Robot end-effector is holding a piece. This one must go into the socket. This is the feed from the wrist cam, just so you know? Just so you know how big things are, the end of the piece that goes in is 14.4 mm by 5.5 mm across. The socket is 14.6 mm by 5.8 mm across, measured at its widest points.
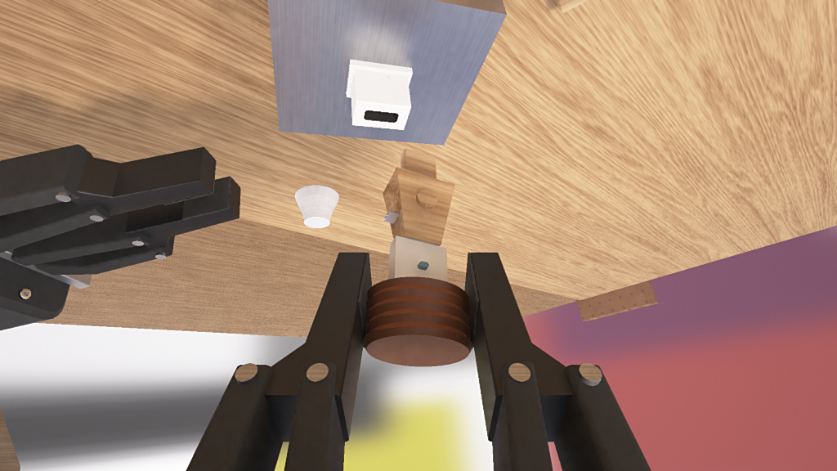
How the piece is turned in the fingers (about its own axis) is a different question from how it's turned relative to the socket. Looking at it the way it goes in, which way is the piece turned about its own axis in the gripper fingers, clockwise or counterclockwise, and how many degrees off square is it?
23° clockwise
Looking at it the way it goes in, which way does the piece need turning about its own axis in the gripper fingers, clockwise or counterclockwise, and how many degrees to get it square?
23° counterclockwise
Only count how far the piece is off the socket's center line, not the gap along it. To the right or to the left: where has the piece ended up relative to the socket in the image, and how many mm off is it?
To the right, 14.0 mm
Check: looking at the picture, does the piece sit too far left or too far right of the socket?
Too far right
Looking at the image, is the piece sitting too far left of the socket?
No
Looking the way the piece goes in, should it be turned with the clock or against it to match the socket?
Against it
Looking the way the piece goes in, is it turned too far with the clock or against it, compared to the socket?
With it
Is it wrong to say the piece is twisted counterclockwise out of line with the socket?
Yes
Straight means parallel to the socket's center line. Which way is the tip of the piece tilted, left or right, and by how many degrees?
Right, 6 degrees
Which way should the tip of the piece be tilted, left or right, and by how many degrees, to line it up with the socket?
Left, 6 degrees
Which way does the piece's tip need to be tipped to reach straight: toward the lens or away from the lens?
Toward the lens, by 11°.
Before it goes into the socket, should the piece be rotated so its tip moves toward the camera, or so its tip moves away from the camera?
It should be rotated so its tip moves toward the camera.
